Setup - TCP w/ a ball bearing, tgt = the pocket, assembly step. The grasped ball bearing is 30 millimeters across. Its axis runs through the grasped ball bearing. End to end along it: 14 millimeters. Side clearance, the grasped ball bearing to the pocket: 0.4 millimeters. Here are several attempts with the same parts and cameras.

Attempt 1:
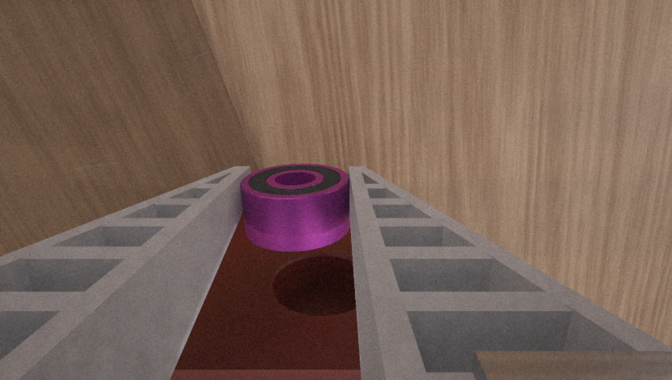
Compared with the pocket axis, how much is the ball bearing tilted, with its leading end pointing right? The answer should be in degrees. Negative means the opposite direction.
2
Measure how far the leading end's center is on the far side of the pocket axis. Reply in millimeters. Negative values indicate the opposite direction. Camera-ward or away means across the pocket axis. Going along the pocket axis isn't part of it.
0.7
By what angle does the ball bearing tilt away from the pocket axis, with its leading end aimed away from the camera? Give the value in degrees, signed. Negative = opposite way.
-1
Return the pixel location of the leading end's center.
[298, 225]
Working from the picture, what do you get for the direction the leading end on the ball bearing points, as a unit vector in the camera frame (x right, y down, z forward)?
[0.03, 0.94, 0.34]

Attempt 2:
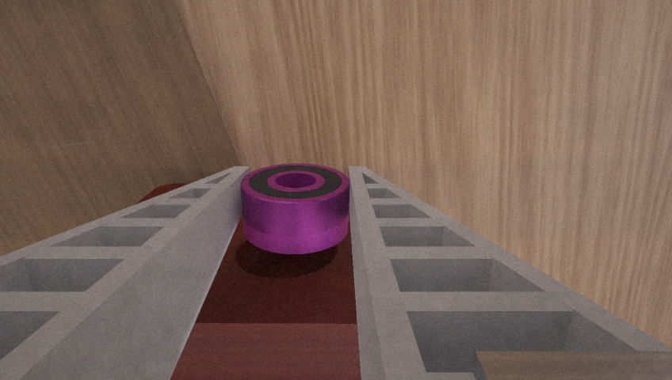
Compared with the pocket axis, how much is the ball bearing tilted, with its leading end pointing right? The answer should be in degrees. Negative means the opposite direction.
-1
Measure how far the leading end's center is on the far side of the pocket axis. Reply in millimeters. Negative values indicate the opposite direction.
-4.8
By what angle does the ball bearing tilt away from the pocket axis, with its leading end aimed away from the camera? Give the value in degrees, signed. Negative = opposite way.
2
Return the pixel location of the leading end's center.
[296, 226]
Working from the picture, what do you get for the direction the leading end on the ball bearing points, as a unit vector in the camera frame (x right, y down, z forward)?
[-0.02, 0.93, 0.37]

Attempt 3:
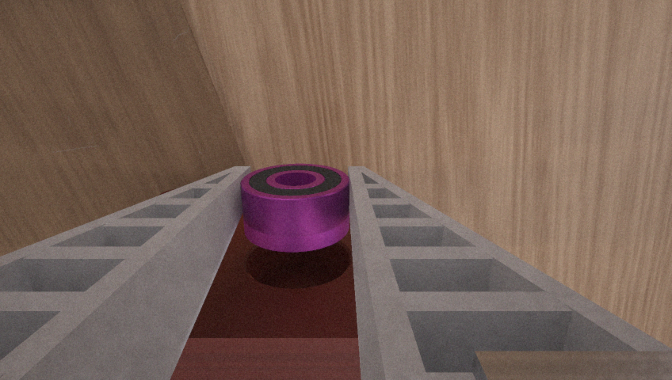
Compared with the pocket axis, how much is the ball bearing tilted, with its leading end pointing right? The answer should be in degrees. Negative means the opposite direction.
0
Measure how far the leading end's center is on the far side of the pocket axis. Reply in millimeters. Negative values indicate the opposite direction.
0.0
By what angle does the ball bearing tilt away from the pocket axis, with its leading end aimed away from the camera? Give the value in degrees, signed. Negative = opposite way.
0
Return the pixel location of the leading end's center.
[297, 225]
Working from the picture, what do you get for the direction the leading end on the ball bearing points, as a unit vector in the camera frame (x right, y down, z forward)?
[0.00, 0.94, 0.34]

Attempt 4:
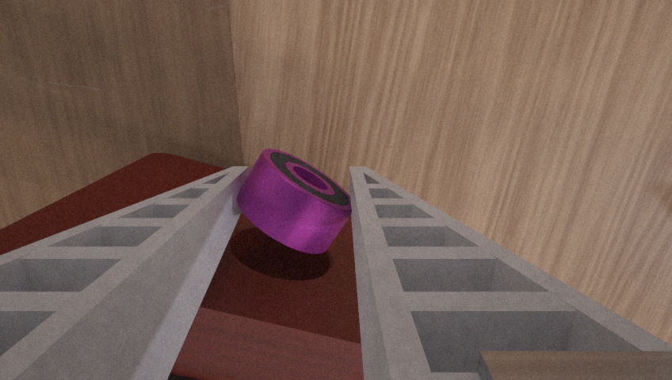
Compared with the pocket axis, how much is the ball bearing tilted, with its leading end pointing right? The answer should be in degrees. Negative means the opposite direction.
-17
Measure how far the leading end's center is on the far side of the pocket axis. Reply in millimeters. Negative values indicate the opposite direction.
-3.4
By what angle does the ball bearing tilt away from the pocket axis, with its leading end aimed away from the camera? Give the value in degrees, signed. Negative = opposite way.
-2
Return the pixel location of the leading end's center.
[284, 219]
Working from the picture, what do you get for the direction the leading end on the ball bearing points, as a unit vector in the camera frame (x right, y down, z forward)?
[-0.54, 0.81, 0.23]

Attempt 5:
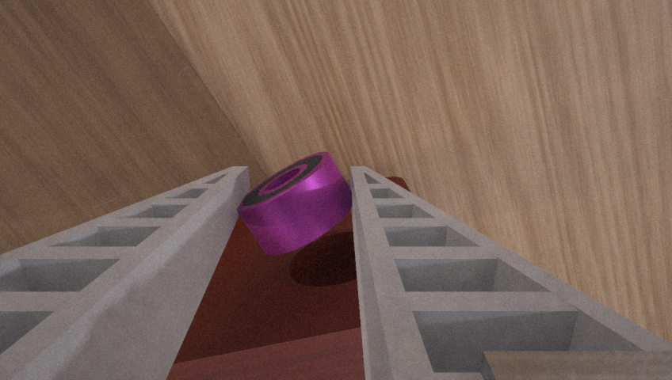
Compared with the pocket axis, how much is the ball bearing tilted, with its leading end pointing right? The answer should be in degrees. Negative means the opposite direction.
16
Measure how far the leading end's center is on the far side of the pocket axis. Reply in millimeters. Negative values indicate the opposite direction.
-0.8
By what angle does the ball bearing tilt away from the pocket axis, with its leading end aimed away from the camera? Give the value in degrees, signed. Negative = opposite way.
-3
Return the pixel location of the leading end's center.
[308, 221]
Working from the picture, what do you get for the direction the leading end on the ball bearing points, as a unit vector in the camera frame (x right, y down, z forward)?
[0.49, 0.83, 0.27]

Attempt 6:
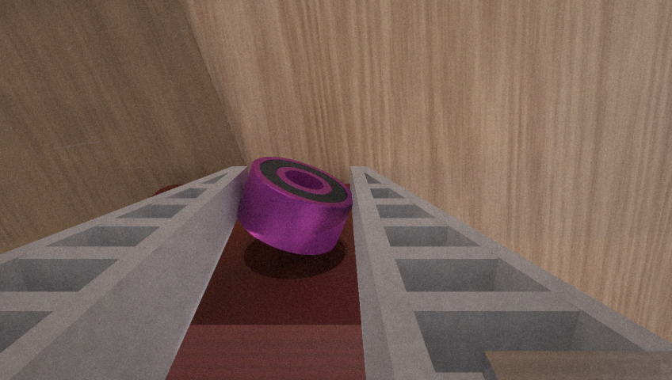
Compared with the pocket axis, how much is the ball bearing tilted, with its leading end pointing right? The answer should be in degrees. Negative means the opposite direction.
-21
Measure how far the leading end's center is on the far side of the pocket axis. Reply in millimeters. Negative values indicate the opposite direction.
-2.7
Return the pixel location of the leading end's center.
[288, 223]
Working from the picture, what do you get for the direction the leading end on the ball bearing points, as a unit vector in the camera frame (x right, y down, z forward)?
[-0.35, 0.88, 0.32]

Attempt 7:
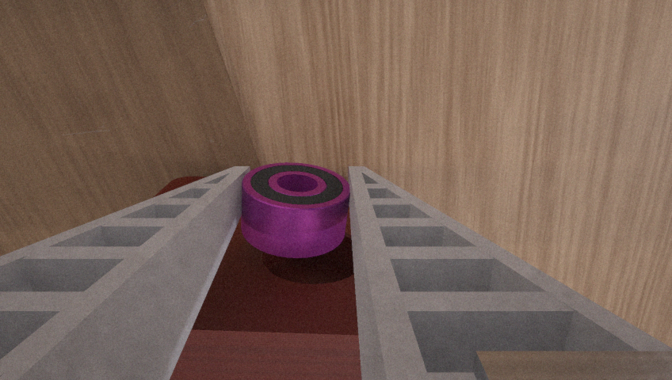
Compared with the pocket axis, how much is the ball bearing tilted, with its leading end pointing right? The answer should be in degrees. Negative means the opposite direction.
-4
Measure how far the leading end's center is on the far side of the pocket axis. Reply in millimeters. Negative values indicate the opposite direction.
-0.1
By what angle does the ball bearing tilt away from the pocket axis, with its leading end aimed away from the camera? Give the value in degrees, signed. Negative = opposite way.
3
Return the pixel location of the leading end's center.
[293, 227]
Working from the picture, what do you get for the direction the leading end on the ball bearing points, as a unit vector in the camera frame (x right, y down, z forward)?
[-0.11, 0.90, 0.42]

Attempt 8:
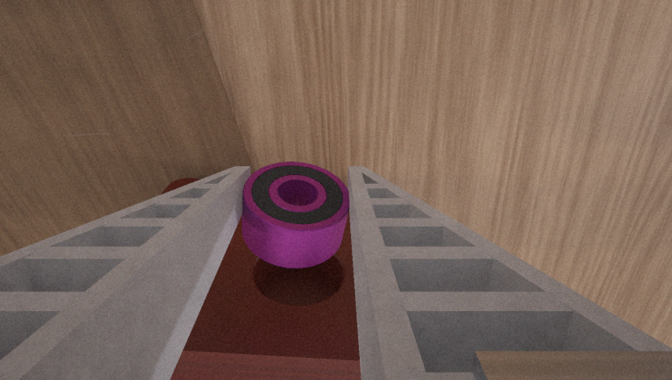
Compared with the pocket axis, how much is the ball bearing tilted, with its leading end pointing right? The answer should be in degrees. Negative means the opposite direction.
-4
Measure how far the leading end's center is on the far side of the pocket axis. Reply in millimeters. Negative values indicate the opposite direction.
-5.3
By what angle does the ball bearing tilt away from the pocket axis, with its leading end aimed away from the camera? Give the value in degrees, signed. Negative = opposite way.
9
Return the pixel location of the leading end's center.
[293, 228]
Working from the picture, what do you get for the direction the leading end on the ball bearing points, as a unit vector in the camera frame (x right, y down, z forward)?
[-0.16, 0.78, 0.61]
